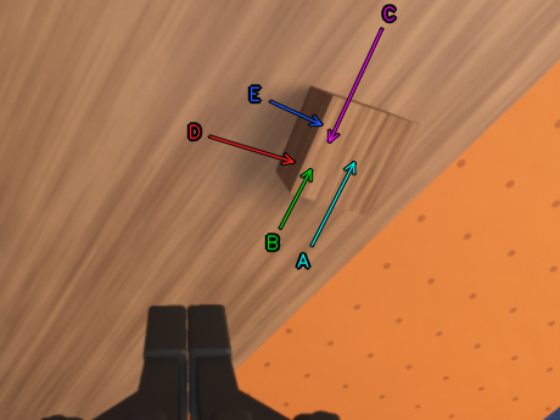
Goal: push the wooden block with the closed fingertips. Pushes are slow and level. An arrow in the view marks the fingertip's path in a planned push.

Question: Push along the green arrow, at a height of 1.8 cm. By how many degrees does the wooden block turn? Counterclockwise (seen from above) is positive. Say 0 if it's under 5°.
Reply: -17
